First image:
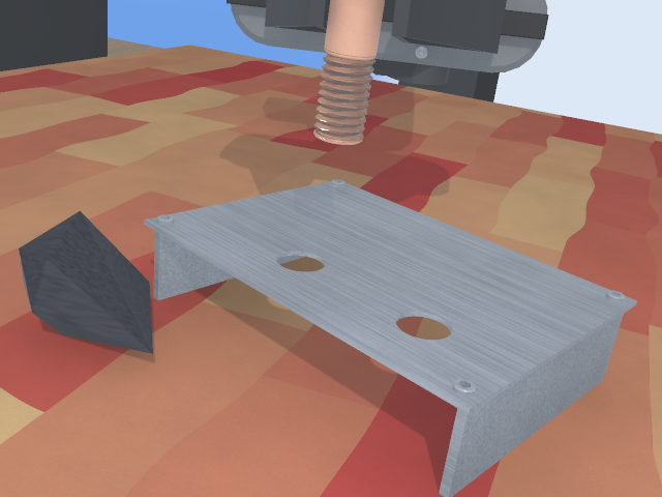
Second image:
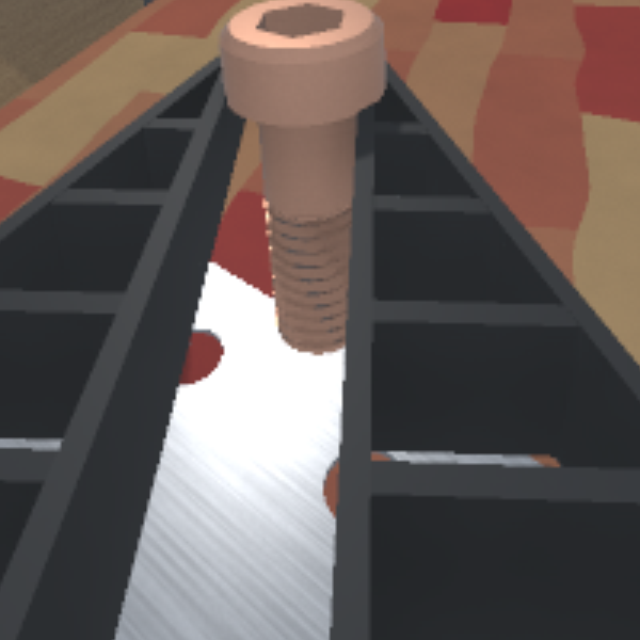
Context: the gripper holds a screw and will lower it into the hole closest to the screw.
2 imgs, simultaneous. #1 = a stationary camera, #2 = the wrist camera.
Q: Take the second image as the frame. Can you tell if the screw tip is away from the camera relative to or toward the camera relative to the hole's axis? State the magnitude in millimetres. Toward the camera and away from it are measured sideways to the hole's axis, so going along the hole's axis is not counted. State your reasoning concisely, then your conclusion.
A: The second image: tip at (321, 321), hole at (365, 486)
The first image: tip at (337, 137), hole at (300, 261)
Let g be the gap along the axis, d the offset away from the second image's camera, and s the offset to the right in the second image
s ≈ -7.1 mm
In the second image it looks 23.3 mm out along the axis: 0.57 g + 0.82 d + 0.03 s = 23.3
In the first image it looks 39.4 mm out along the axis: 0.91 g - 0.41 d + 0.03 s = 39.4
Solving: g = 43.0 mm, d = -1.2 mm
Answer: Toward, 1.2 mm
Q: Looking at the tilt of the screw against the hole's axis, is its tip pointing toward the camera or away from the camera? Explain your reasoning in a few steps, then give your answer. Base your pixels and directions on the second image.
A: Tip at (321, 321)
50 mm back along its center line: (303, 53)
If it were straight, that would be at (310, 59)
The difference has a component of 6.5 px away from the camera
At about 2.98 px/mm, that's 6.5 / 2.98 = 2.2 mm
Its upper end leans asin(2.2 / 50) = 3° that way, so its tip points toward the camera
Answer: Toward
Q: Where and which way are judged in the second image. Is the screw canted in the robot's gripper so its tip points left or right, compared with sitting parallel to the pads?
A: Right
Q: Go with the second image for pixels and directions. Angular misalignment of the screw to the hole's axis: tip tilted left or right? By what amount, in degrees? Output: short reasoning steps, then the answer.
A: Tip at (321, 321)
50 mm back along its center line: (303, 53)
If it were straight, that would be at (310, 59)
The difference has a component of 7.0 px left
At about 6.64 px/mm, that's 7.0 / 6.64 = 1.1 mm
Its upper end leans asin(1.1 / 50) = 1° that way, so its tip points right
Answer: Right, 1°
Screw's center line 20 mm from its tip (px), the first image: (347, 73)
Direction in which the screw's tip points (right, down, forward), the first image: [-0.13, 0.89, 0.43]
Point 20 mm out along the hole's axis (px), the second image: (364, 409)
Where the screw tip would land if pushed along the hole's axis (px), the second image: (329, 495)
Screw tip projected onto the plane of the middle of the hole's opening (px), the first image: (322, 262)
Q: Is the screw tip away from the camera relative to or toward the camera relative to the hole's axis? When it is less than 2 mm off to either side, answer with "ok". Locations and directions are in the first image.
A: ok
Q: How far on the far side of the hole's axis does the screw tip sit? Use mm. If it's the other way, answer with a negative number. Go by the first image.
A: 1.0
